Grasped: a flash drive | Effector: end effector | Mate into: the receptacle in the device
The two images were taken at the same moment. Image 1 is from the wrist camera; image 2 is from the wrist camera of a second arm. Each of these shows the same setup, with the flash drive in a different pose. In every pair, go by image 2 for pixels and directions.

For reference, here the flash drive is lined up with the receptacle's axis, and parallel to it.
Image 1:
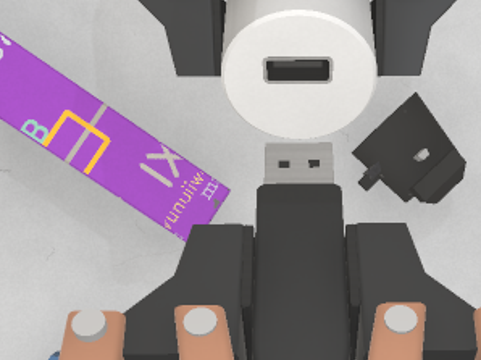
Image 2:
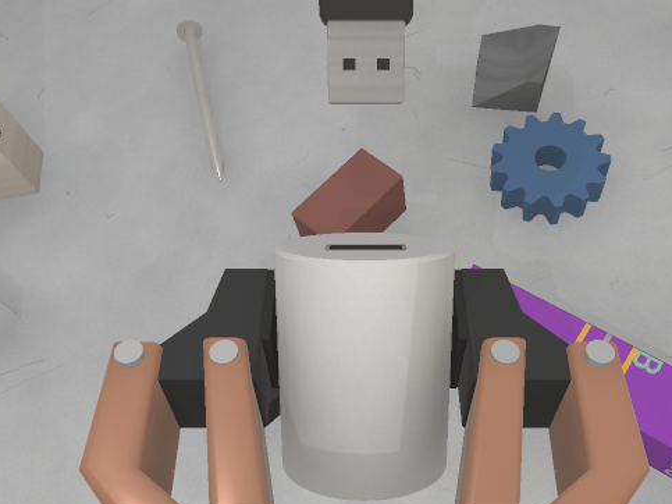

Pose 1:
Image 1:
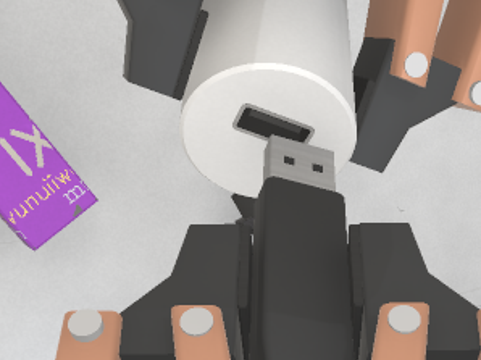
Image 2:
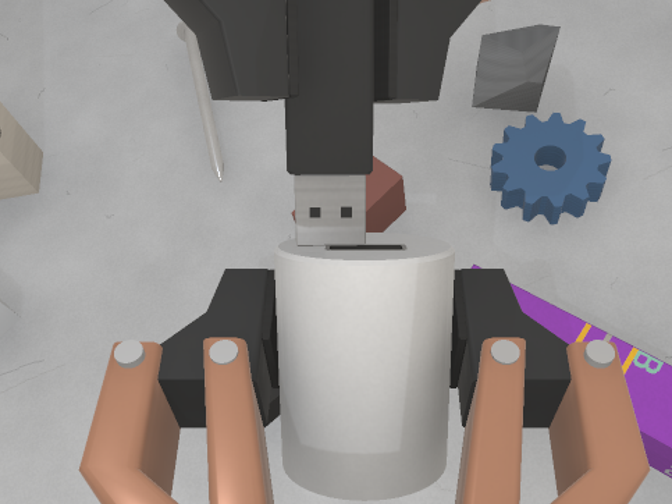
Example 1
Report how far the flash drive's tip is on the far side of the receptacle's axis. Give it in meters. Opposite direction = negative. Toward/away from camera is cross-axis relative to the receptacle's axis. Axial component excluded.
0.003
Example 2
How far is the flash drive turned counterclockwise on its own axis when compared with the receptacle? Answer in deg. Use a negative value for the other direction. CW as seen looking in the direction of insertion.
6
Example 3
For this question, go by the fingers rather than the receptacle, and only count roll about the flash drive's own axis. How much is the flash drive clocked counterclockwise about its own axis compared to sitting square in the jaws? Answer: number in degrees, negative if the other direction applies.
-20
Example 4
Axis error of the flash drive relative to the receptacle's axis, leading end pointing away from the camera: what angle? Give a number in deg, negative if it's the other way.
0
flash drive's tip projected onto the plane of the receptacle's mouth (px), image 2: (330, 244)
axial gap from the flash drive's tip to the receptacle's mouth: 0.000 m

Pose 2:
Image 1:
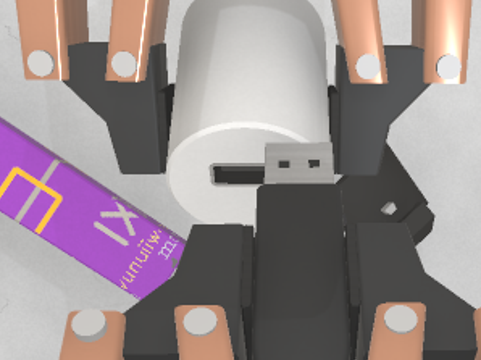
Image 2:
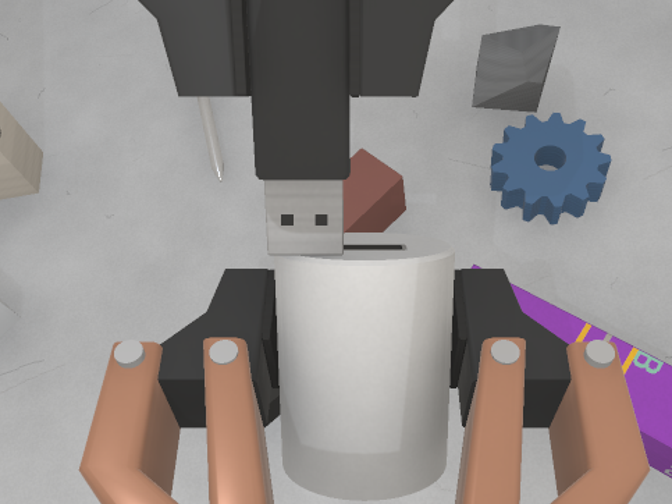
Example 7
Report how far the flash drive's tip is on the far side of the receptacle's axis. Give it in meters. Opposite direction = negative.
-0.006
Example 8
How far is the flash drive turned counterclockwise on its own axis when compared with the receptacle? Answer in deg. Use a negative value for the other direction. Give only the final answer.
1
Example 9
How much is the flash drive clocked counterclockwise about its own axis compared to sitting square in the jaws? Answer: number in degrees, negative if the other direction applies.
0
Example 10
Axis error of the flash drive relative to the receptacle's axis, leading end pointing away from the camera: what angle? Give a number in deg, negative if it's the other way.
4
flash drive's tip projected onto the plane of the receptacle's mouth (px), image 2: (306, 254)
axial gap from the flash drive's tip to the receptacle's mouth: 0.000 m

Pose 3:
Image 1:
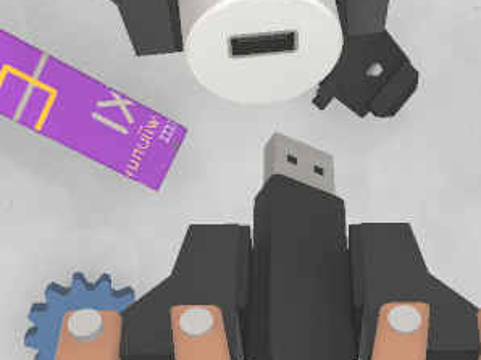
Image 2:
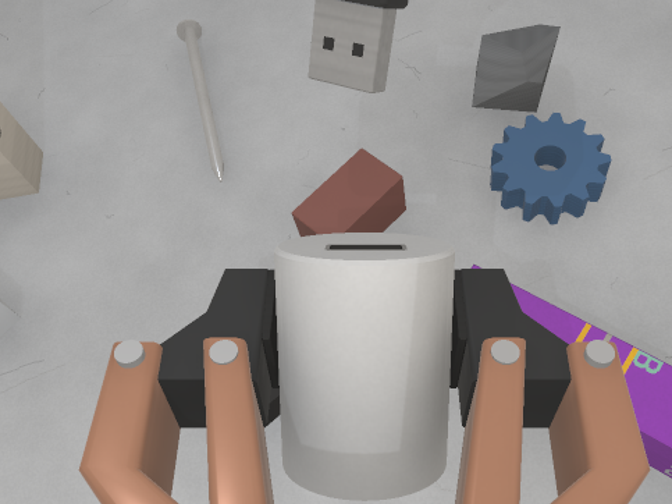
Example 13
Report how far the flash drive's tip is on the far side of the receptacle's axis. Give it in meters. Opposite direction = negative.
-0.001
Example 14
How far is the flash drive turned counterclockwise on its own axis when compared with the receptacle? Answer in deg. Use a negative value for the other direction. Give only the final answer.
-29
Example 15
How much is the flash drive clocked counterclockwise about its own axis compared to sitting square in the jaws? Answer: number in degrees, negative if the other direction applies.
-29
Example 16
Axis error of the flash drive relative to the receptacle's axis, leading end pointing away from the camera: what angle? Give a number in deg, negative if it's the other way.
13
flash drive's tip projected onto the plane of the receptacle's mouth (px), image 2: (347, 248)
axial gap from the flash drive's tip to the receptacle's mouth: 0.026 m

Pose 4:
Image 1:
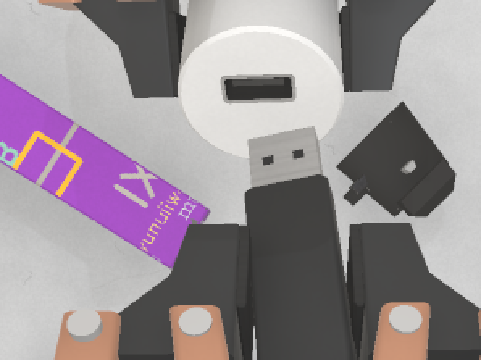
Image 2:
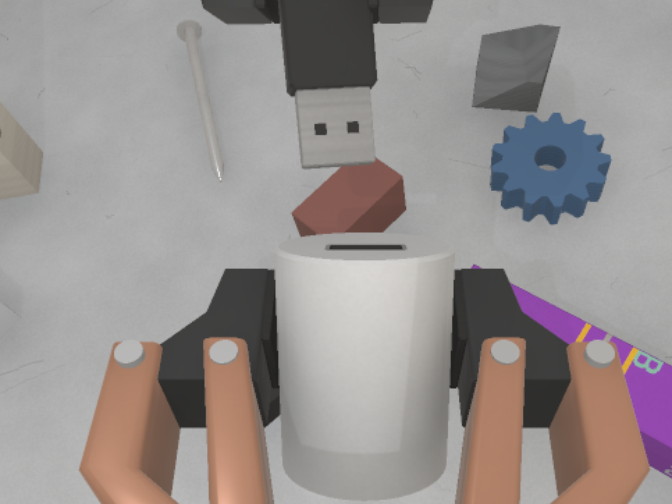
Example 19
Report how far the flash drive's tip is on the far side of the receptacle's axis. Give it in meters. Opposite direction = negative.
0.001
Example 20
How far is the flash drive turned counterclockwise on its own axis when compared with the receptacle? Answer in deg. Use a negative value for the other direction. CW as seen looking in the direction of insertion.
10
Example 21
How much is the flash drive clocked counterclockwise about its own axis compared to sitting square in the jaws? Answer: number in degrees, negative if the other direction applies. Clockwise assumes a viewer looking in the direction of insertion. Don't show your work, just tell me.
11
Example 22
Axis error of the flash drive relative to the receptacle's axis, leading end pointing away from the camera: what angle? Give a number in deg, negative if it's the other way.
-8
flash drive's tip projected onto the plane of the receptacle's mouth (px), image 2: (339, 246)
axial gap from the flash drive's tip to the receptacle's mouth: 0.014 m

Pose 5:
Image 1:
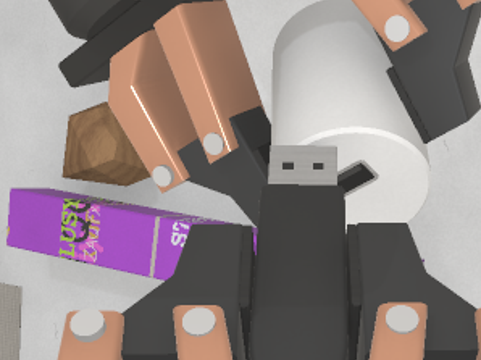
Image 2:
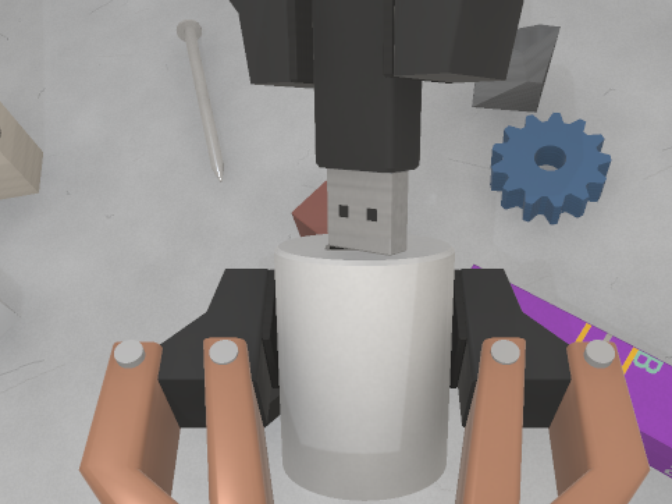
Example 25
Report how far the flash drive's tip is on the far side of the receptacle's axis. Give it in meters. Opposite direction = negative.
-0.012
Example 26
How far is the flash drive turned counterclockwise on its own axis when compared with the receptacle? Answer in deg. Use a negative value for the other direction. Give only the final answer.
-37
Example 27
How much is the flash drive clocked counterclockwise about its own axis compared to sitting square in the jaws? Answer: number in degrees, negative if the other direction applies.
0
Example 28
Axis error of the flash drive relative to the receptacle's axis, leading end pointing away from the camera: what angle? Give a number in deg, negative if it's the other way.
3
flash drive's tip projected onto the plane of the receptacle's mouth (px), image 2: (366, 260)
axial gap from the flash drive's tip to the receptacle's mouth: 0.002 m
